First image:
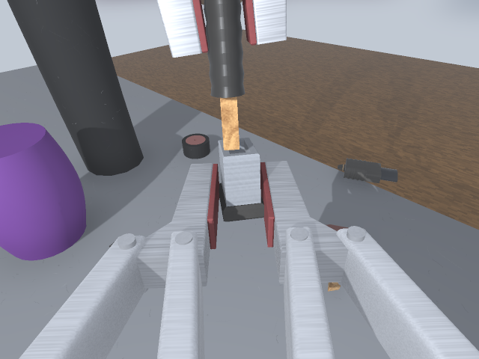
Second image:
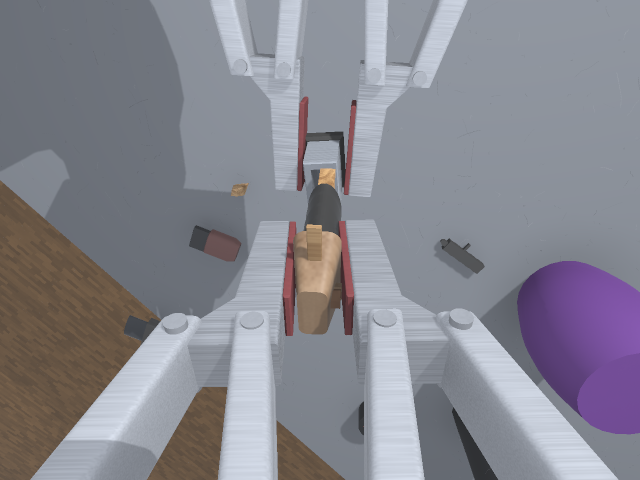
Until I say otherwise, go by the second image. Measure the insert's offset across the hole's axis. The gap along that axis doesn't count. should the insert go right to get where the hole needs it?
no
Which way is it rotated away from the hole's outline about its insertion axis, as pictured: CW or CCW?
CW
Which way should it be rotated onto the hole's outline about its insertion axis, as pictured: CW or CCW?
CCW
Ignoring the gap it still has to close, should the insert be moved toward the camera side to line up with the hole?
No
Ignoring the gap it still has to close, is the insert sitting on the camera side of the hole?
Yes
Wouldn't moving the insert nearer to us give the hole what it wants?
No
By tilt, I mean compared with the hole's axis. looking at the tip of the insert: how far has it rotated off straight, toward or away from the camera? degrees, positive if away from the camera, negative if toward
-2°
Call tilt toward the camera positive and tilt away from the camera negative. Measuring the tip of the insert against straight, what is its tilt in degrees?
+2°
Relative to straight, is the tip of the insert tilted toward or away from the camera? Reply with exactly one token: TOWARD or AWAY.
TOWARD
